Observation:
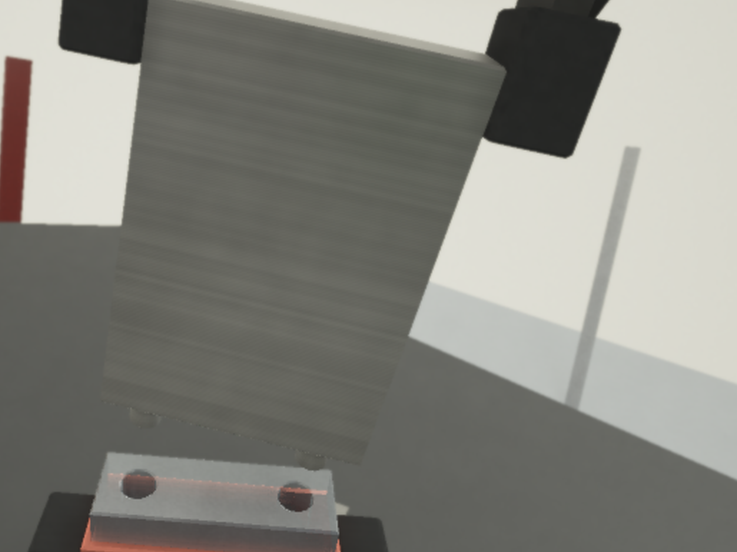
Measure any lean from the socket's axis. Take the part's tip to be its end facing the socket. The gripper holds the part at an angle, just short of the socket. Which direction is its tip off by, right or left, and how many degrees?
Left, 7 degrees

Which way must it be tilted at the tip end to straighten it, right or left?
right

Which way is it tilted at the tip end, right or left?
left

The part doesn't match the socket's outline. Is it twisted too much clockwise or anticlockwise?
clockwise

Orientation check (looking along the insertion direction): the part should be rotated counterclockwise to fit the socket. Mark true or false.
True

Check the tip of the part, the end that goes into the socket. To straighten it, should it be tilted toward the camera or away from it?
Away from it

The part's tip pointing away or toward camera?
toward

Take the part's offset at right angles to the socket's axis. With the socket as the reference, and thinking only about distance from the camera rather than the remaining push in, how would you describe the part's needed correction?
Further from the camera

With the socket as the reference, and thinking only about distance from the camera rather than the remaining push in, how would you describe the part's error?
Closer to the camera than the target

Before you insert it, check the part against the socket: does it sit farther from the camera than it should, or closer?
Closer

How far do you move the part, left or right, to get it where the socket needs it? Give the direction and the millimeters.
1 mm left

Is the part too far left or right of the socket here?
right
